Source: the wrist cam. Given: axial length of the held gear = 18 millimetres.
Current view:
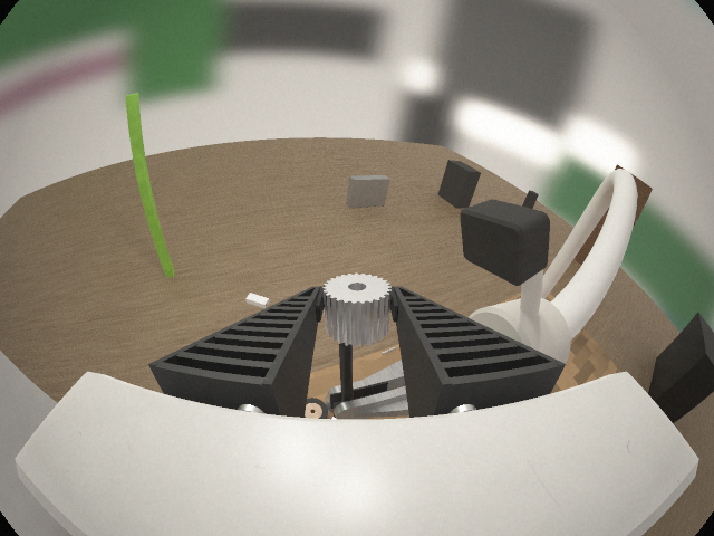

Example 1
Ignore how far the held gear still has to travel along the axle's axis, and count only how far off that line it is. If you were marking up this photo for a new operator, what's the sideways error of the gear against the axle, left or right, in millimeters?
Right, 4.9 mm
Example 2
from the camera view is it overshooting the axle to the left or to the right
to the right
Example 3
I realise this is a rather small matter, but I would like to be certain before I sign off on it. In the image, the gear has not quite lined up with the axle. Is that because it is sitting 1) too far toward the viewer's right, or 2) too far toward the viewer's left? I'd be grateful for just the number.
1
